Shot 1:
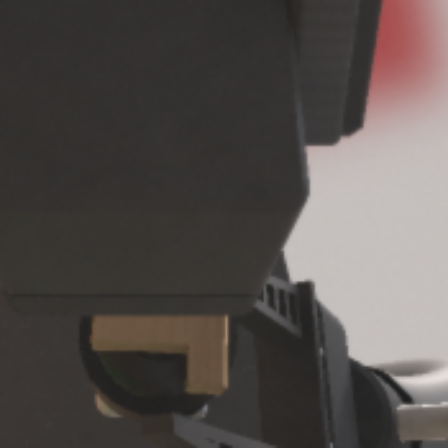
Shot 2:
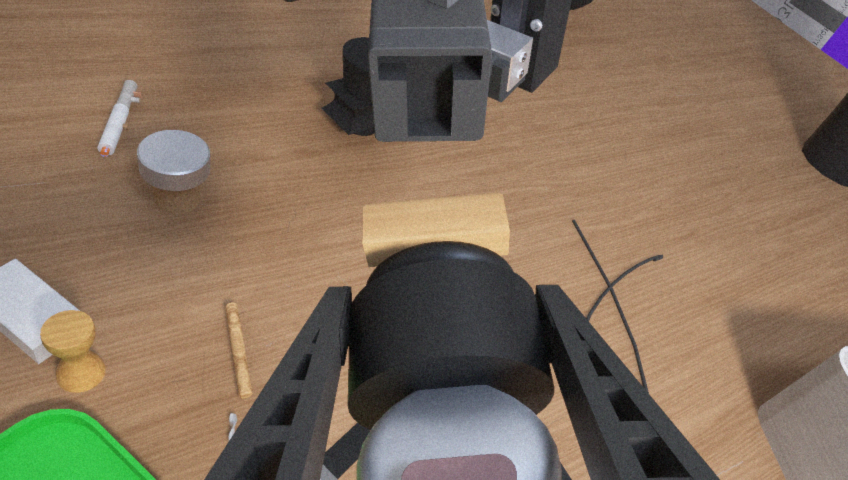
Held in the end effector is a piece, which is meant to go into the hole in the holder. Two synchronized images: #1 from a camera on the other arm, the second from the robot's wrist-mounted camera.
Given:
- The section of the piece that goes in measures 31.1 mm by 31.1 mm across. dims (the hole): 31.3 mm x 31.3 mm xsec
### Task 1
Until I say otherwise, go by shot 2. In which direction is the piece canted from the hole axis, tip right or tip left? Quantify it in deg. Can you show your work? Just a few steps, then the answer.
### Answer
Tip at [436, 238]
50 mm back along its center line: [455, 443]
If it were straight, that would be at [444, 443]
The difference has a component of 10.7 px right
At about 5.23 px/mm, that's 10.7 / 5.23 = 2.0 mm
Its rear end leans asin(2.0 / 50) = 2° that way, so its tip points left
Final answer: Left, 2°
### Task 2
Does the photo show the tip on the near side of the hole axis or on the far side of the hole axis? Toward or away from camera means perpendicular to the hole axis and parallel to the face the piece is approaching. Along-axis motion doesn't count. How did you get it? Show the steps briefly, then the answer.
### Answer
Shot 2: tip at [436, 238], hole at [429, 98]
Shot 1: tip at [161, 313], hole at [132, 202]
Let g be the gap along the axis, d the offset away from shot 2's camera, and s the offset to the right in shot 2
s ≈ 0.2 mm
In shot 2 it looks 33.3 mm out along the axis: 0.62 g + 0.78 d = 33.3
In shot 1 it looks 6.5 mm across the axis (right is positive): -1.0 d + 0.04 s = 6.5
Solving: g = 61.9 mm, d = -6.5 mm
Final answer: Near side
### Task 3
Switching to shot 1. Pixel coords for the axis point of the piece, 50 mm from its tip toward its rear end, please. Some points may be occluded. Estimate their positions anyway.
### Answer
[155, 355]
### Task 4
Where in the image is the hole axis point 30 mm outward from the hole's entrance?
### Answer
[132, 266]
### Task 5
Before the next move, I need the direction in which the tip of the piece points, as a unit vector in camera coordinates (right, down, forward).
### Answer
[0.02, -0.37, -0.93]
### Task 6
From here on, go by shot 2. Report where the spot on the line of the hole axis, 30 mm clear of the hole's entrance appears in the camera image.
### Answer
[432, 165]
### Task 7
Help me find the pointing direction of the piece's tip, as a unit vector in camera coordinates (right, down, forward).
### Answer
[-0.07, -0.78, 0.62]
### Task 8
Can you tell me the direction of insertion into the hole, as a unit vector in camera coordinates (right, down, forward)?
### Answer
[-0.03, -0.78, 0.62]
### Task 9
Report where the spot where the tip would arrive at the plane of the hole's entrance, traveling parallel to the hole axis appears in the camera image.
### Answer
[429, 81]
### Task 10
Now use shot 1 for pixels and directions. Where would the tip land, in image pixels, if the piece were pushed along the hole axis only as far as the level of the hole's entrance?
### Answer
[174, 203]
